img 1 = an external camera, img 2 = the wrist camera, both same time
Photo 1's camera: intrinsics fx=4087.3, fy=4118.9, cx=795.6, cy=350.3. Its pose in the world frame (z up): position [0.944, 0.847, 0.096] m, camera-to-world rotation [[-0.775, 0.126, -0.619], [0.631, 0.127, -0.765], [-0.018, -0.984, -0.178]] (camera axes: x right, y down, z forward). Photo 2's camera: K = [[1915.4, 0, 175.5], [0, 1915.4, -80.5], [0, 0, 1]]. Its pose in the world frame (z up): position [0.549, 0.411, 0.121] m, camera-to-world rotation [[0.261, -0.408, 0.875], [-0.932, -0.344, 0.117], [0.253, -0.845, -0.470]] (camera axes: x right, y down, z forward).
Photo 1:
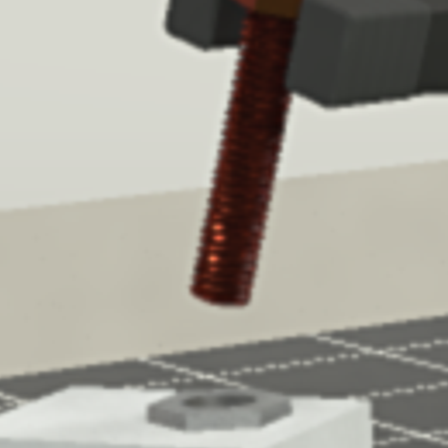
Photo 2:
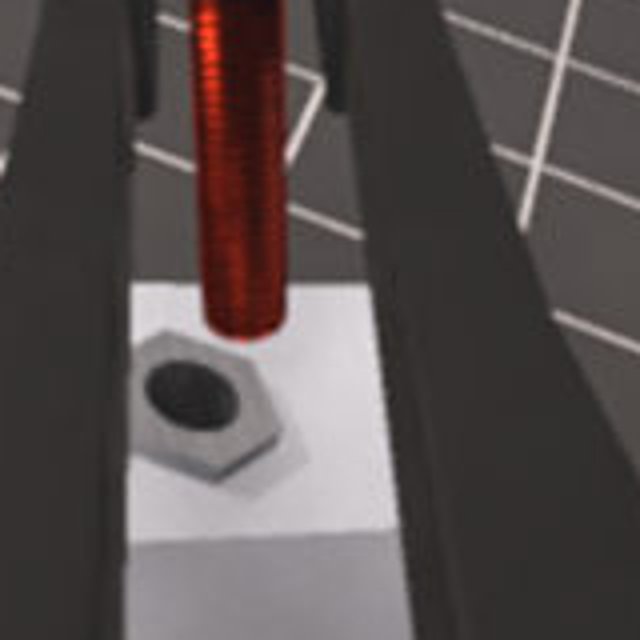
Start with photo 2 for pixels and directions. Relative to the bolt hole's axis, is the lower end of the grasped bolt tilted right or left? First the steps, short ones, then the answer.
Lower end at (244, 314)
30 mm back along its center line: (237, 34)
If it were straight, that would be at (344, 38)
The difference has a component of 101.8 px left
At about 12.39 px/mm, that's 101.8 / 12.39 = 8.2 mm
Its upper end leans asin(8.2 / 30) = 16° that way, so its lower end points right
So: Right

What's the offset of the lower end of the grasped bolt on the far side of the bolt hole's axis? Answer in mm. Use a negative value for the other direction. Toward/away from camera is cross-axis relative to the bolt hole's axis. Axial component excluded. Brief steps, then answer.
Photo 2: lower end at (244, 314), bolt hole at (192, 395)
Photo 1: lower end at (219, 296), bolt hole at (219, 401)
Let g be the gap along the axis, d the offset away from photo 2's camera, and s the offset to the right in photo 2
s ≈ 2.0 mm
In photo 2 it looks 8.1 mm out along the axis: 0.75 g + 0.66 d = 8.1
In photo 1 it looks 12.8 mm out along the axis: 0.98 g - 0.1 d + 0.16 s = 12.8
Solving: g = 12.5 mm, d = -2.0 mm
So: -2.0

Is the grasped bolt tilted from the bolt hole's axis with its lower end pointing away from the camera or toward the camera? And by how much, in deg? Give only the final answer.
Away, 6 degrees
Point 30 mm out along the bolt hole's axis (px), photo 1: (208, 159)
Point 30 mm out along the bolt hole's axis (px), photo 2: (282, 139)
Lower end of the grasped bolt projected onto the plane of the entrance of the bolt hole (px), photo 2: (207, 416)
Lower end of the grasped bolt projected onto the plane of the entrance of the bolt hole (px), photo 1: (223, 396)

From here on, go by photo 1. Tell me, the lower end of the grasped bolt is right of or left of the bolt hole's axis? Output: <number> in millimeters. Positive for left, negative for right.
-0.6
